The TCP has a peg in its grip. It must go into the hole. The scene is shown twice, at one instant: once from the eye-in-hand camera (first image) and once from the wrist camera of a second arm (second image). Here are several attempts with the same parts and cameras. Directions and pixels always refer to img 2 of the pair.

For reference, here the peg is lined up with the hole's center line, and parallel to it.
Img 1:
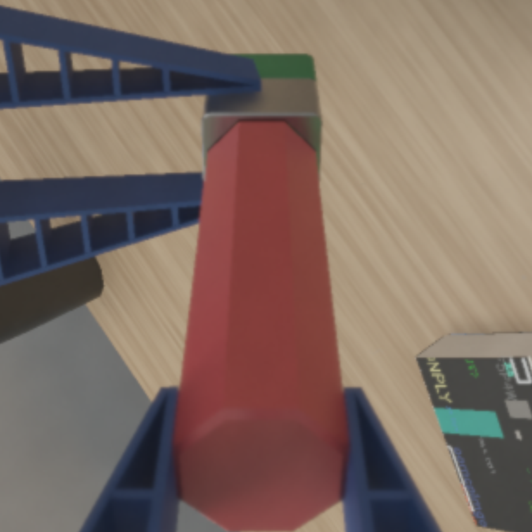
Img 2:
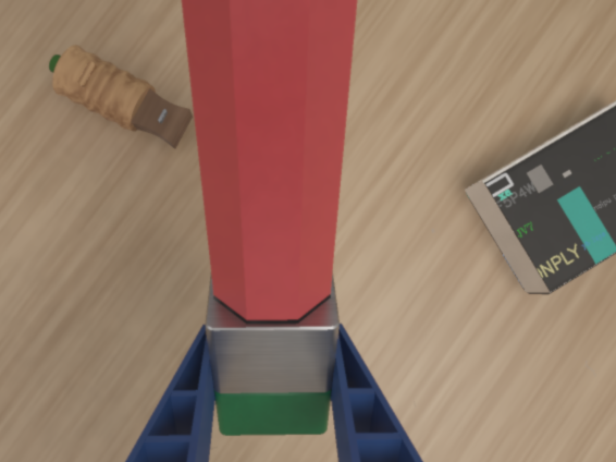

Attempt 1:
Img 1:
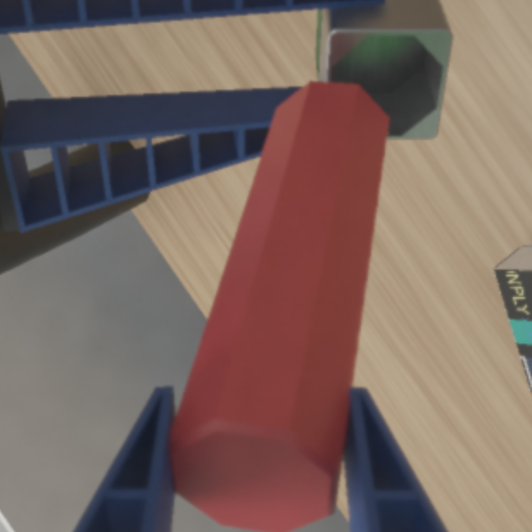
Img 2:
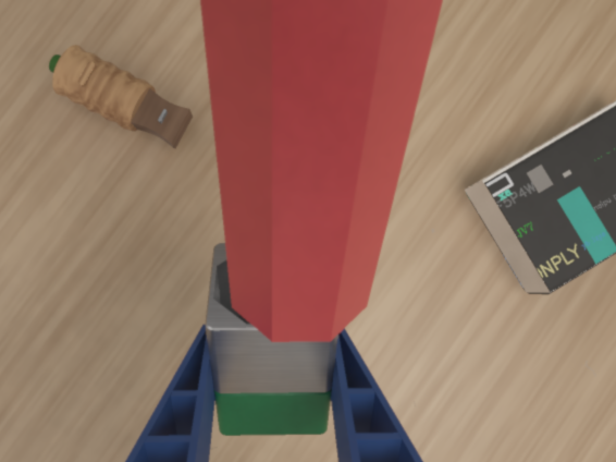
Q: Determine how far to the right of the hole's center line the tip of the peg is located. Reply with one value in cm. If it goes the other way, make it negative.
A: 0.6
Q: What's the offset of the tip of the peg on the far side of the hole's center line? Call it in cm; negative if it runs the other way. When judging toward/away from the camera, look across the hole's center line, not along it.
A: -1.4
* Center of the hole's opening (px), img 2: (272, 281)
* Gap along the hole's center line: 1.2 cm

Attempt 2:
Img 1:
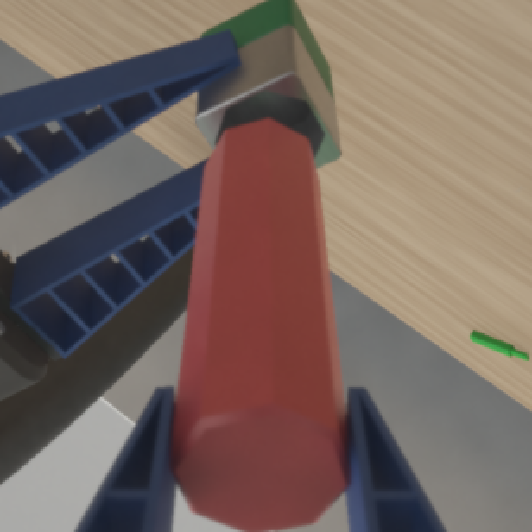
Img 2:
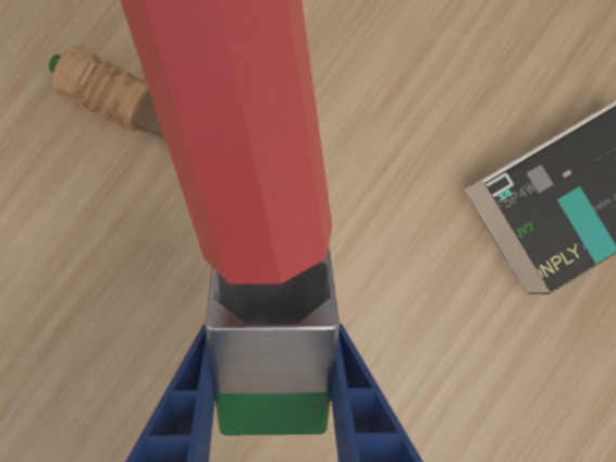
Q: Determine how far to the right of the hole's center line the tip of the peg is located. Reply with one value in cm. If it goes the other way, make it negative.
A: 0.0
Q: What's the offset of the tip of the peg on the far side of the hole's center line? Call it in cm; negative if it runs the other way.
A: -0.2
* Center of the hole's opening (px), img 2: (272, 281)
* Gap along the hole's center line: 1.3 cm
